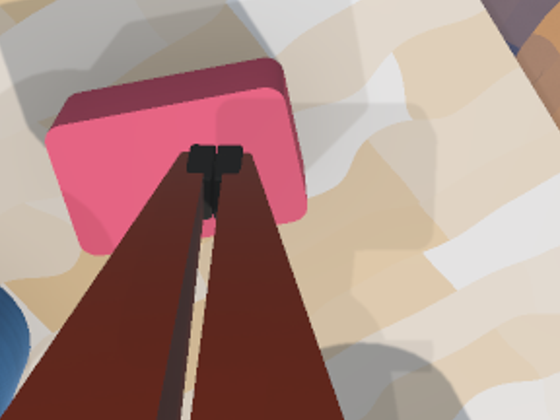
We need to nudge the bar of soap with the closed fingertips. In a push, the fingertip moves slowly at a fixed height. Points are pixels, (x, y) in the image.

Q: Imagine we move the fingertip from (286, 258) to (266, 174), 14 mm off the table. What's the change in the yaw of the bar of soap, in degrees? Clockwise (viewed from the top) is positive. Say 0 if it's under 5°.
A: -18
